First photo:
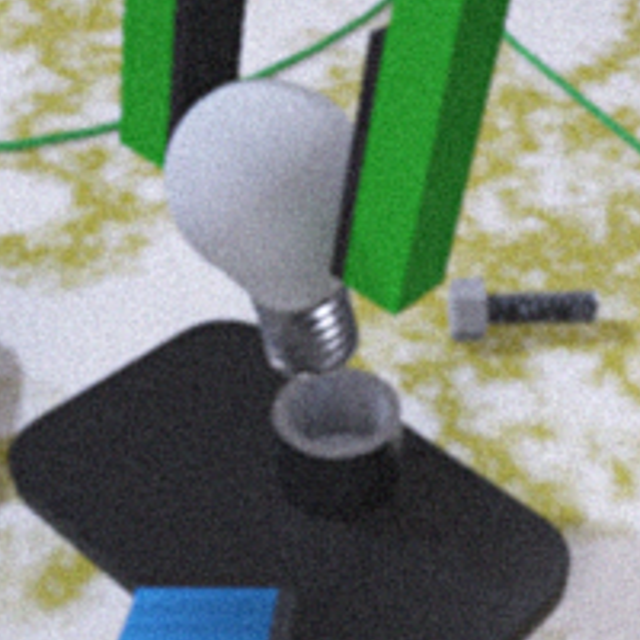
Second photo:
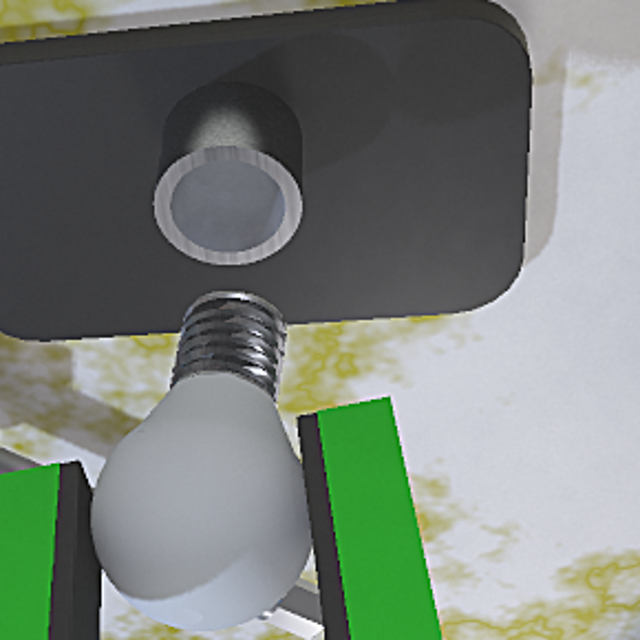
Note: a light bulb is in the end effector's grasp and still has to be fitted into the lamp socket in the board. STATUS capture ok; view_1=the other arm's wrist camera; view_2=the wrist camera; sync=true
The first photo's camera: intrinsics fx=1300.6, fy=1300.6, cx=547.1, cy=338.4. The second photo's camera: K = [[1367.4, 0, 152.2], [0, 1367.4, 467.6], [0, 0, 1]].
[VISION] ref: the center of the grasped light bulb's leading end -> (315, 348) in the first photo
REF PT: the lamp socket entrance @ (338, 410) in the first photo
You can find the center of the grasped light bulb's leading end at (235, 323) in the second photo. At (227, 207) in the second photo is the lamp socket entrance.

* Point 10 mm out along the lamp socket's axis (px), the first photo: (336, 356)
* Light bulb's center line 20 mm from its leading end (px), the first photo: (281, 224)
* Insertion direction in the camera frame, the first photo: [-0.09, 0.74, 0.66]
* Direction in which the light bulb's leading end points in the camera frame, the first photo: [0.07, 0.72, 0.69]
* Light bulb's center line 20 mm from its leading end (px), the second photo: (211, 469)
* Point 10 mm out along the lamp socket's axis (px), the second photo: (224, 262)
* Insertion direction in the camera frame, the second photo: [0.08, -0.75, 0.66]
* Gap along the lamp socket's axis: 15.1 mm
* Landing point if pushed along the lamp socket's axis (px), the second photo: (240, 237)
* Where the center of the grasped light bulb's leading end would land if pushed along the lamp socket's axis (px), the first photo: (318, 431)

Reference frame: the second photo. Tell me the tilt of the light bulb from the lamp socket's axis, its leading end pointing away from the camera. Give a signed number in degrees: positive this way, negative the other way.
-8

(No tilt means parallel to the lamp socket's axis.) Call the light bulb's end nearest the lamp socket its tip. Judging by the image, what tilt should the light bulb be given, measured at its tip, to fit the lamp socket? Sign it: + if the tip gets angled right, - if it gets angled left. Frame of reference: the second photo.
-5°

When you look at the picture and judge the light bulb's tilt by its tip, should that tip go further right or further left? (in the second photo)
The tip should go further left.

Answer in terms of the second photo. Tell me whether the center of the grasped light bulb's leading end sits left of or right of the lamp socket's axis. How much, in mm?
1.7 mm right

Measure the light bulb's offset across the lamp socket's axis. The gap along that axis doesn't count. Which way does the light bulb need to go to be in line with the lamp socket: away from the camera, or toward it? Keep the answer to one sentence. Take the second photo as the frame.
It needs to go toward the camera.
